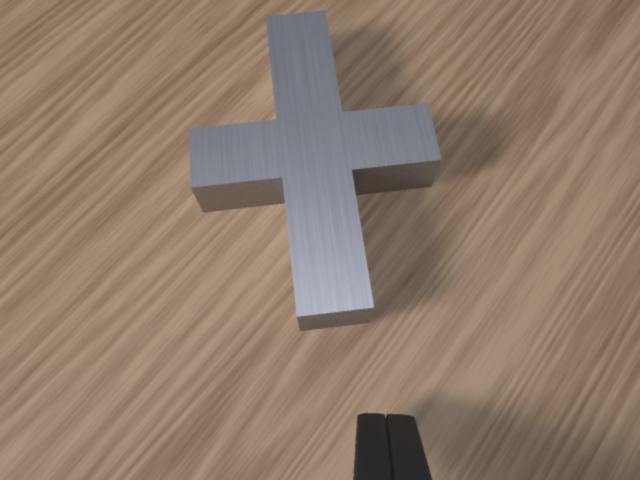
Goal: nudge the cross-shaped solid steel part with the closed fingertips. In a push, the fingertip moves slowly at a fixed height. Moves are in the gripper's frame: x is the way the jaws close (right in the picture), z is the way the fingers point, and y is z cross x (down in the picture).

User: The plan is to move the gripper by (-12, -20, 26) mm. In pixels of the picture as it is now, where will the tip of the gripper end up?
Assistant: (334, 275)

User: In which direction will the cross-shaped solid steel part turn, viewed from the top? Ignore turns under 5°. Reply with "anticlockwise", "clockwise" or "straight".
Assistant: straight

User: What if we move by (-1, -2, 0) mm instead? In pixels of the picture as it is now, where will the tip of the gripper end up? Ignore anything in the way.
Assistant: (381, 415)

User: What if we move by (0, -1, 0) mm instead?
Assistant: (385, 420)

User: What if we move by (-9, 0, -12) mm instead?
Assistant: (342, 468)
